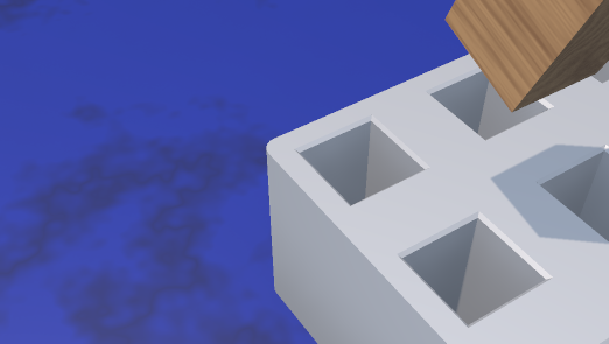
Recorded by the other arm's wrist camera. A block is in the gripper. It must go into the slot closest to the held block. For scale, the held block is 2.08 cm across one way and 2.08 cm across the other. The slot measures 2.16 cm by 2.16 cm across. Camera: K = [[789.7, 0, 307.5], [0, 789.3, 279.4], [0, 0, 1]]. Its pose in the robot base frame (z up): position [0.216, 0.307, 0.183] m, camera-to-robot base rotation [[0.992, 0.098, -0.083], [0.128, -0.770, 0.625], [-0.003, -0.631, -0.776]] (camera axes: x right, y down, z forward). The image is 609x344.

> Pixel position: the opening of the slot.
(474, 265)
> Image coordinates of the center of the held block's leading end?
(519, 50)
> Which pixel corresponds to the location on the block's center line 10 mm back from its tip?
(546, 12)
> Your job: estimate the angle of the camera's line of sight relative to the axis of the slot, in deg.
42 degrees
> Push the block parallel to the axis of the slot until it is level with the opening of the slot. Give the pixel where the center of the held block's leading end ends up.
(478, 221)
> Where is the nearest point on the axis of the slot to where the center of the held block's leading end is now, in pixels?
(516, 95)
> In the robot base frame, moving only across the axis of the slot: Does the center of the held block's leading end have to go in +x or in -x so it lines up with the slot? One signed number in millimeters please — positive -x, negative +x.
1.0
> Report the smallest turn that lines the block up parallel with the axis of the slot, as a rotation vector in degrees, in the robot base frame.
[-15, -15, 0]
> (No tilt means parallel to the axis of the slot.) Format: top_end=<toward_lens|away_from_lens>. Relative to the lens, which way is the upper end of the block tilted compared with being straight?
top_end=toward_lens
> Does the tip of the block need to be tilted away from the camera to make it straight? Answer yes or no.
no
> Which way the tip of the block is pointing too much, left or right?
It points too much to the left.
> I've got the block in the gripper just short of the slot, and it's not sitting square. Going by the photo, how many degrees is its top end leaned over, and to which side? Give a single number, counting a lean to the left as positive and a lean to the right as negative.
-17°
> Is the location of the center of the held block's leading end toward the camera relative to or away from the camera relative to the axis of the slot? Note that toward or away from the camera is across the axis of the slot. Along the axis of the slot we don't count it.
away
